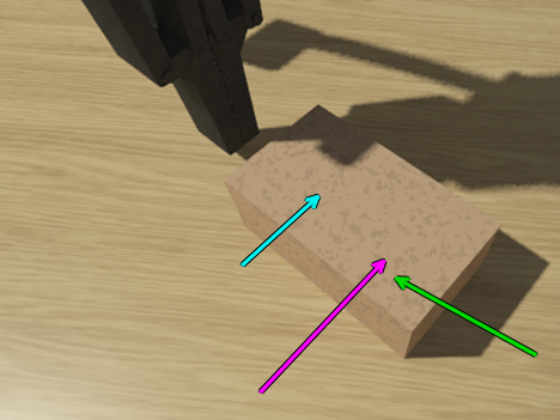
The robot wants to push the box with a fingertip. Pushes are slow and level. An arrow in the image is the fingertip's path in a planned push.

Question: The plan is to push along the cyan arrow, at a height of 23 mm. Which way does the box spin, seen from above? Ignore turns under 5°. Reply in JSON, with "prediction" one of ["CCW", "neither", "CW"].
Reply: {"prediction": "CW"}
